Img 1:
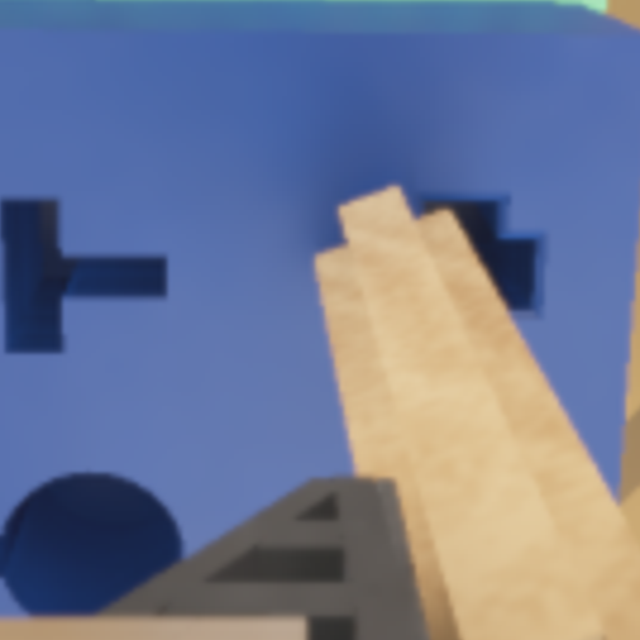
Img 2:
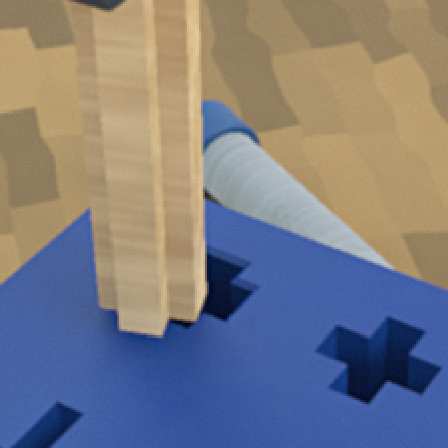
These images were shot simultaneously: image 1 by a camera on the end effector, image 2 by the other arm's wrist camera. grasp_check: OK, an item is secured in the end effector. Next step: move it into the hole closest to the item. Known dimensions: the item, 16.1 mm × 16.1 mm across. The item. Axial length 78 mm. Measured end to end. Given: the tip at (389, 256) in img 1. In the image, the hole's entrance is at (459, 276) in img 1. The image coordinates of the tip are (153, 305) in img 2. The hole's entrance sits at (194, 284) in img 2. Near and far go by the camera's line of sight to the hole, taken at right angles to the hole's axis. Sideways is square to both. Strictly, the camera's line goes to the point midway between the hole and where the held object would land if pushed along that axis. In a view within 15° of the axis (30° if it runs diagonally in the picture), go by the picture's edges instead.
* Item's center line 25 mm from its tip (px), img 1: (424, 351)

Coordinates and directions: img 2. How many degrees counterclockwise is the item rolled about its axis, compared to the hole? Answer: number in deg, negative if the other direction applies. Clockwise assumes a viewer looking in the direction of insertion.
21

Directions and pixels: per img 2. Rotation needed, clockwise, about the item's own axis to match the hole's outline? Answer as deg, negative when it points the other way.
21
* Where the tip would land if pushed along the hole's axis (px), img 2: (153, 307)
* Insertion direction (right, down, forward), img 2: [0.01, 0.72, 0.69]
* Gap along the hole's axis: 0 mm

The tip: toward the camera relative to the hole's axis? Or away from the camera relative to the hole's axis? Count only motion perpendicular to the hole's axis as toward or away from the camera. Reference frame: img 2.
Toward

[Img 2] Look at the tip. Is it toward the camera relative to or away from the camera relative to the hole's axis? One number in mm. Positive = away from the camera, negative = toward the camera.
-5

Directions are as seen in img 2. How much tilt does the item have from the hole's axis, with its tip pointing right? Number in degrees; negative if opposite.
-2
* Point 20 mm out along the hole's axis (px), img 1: (494, 346)
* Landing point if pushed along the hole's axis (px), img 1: (389, 255)
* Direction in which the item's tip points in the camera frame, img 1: [-0.06, -0.24, 0.97]
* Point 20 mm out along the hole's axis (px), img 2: (187, 189)
